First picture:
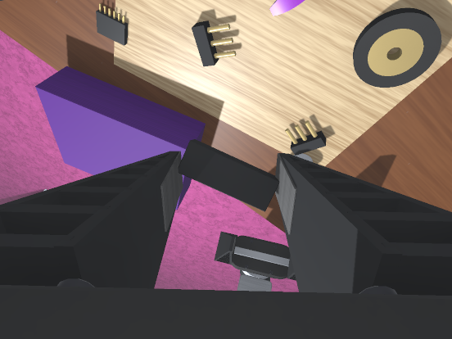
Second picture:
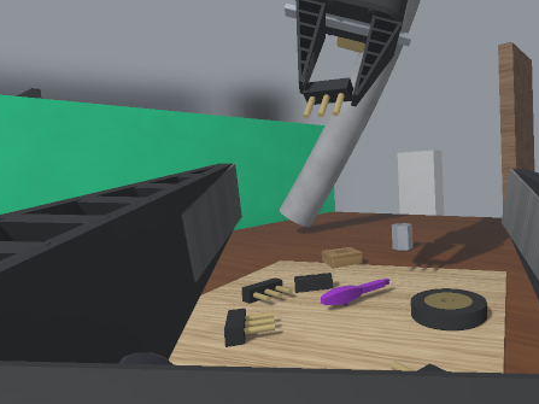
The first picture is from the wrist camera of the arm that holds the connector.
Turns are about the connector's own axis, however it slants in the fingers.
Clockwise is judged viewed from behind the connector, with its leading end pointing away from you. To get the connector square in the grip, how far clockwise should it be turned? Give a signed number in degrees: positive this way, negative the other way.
-23
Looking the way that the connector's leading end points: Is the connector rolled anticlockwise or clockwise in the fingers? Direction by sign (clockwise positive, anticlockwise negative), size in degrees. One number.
23
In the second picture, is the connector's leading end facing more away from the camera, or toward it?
toward
